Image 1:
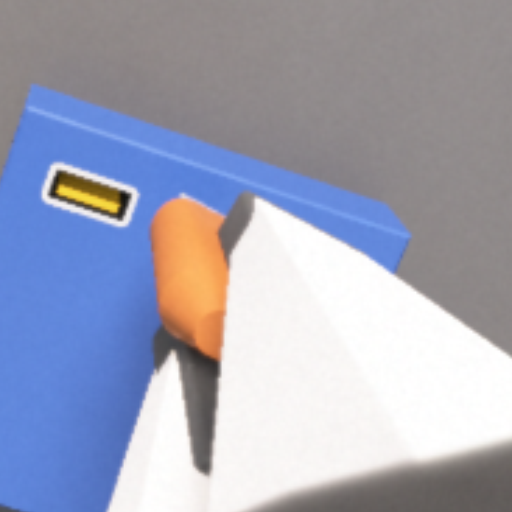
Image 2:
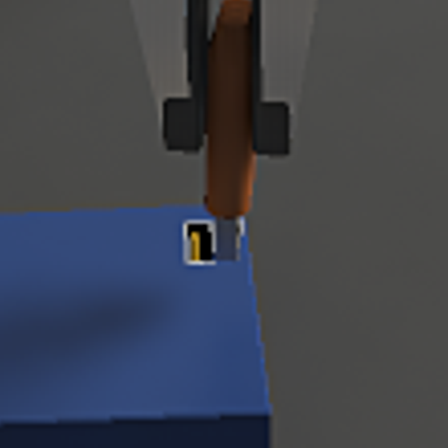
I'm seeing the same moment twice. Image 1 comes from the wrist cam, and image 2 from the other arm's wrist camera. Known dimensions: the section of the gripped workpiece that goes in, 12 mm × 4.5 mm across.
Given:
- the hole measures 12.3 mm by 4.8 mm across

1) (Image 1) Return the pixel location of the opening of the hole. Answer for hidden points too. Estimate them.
(89, 195)
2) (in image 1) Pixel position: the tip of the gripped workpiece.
(209, 225)
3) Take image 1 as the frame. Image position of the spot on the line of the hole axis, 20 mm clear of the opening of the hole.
(88, 235)
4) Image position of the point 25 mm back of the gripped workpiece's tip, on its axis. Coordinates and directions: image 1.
(225, 276)
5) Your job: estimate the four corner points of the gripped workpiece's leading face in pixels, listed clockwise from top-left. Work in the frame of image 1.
(181, 191), (254, 231), (238, 257), (165, 218)
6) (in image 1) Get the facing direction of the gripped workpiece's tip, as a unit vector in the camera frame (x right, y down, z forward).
[0.01, -0.25, 0.97]
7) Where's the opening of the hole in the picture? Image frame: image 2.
(200, 242)
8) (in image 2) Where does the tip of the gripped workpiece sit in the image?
(228, 242)
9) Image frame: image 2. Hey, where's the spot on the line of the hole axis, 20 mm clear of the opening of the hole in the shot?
(197, 164)
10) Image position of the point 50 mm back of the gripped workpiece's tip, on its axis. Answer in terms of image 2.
(235, 13)
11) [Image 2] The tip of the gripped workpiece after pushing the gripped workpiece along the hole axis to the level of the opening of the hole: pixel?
(229, 293)
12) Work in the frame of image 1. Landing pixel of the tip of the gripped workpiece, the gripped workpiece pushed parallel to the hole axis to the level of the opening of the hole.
(202, 200)
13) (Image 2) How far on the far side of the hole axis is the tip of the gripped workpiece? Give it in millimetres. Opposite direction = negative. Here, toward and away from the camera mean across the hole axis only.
-16
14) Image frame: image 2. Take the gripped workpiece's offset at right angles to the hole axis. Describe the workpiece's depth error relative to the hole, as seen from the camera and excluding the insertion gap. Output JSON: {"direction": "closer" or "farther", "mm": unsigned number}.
{"direction": "closer", "mm": 16}
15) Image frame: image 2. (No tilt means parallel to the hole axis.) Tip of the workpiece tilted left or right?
Left
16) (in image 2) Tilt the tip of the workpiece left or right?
Right
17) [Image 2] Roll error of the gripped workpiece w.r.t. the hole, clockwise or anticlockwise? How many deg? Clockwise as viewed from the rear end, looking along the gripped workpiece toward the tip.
clockwise, 9.6°
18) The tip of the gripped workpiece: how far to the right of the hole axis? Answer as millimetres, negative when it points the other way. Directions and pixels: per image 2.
6
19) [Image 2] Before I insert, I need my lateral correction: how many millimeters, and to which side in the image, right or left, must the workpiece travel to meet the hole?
6 mm, left
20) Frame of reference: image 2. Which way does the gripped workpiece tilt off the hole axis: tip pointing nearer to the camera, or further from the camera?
nearer
